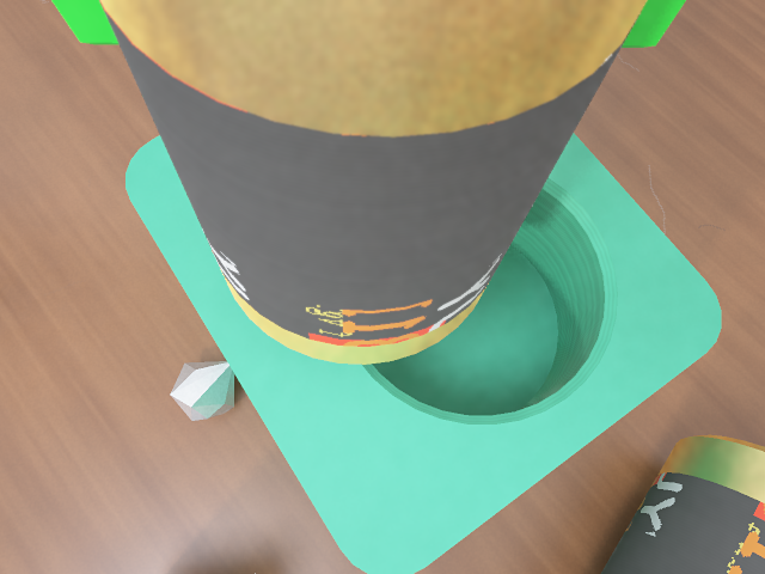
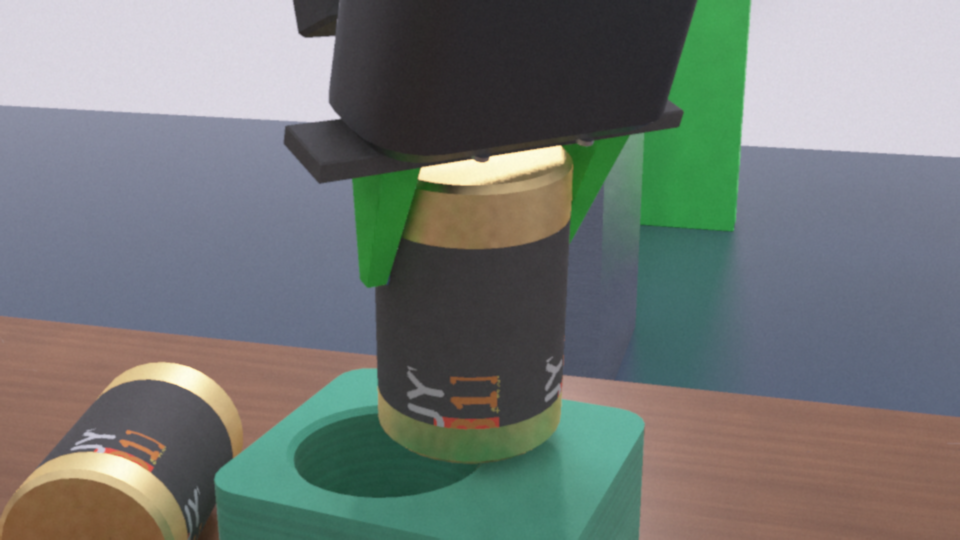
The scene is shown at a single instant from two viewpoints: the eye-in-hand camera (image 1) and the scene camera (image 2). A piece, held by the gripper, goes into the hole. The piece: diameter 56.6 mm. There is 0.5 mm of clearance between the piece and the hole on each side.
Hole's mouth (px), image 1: (475, 279)
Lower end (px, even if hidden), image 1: (358, 235)
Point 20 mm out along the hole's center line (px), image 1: (493, 243)
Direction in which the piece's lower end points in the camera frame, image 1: [-0.06, 0.40, 0.91]
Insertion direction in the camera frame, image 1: [-0.02, 0.32, 0.95]
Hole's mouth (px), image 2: (388, 447)
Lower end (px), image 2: (469, 416)
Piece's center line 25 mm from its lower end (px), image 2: (470, 344)
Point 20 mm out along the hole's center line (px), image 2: (386, 387)
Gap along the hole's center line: 6.6 mm
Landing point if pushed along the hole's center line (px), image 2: (469, 435)
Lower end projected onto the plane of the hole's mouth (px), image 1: (358, 247)
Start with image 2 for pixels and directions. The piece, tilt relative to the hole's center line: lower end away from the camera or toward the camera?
Away
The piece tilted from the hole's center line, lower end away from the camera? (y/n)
Yes
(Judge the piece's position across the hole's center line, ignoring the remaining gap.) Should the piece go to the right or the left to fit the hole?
It should go to the left.
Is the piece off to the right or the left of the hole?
It's off to the right.
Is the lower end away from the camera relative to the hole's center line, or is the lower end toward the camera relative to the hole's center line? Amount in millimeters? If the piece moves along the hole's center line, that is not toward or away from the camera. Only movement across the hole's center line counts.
7.0 mm away
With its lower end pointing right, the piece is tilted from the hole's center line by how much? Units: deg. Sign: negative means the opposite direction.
-0.5
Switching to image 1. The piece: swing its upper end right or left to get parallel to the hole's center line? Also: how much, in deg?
1.4° left
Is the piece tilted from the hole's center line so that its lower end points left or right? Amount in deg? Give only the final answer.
1.4° left
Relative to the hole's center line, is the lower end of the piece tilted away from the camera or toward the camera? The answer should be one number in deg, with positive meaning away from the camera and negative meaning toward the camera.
-5.6
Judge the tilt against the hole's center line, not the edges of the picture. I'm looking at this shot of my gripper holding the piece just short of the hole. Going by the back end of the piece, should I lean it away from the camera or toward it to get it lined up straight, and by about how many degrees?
Toward the camera, 5.6°
